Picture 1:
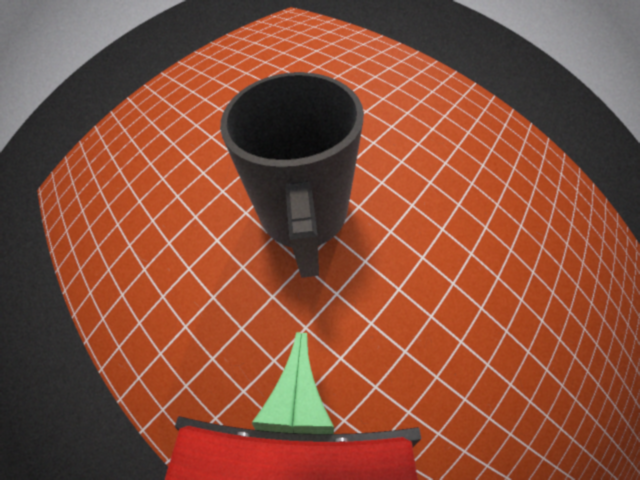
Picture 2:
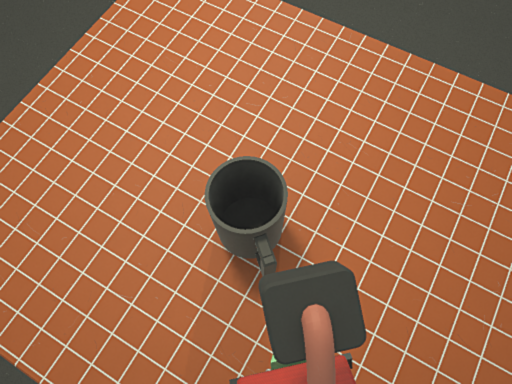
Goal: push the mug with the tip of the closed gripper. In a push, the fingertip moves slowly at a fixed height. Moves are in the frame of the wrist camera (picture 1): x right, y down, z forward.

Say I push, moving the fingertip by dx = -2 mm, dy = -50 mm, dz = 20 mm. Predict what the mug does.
It slides along with almost no turn.

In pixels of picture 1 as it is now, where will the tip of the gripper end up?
(299, 240)

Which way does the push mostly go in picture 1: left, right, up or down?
up

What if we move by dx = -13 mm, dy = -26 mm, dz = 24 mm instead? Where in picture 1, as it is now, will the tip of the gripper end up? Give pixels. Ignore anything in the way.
(281, 282)

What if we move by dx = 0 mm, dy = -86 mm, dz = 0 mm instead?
(301, 170)

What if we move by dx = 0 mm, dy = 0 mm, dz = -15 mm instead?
(300, 350)

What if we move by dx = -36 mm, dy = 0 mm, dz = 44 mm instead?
(254, 314)
